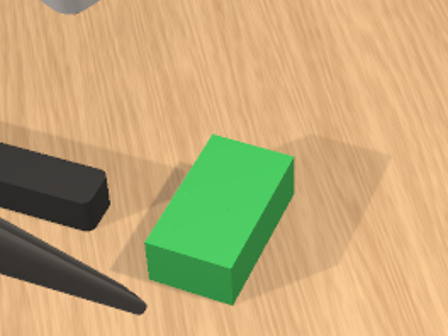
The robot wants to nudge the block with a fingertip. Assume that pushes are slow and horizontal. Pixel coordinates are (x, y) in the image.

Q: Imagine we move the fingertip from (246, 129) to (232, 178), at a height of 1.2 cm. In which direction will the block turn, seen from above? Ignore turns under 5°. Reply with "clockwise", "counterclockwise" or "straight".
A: straight
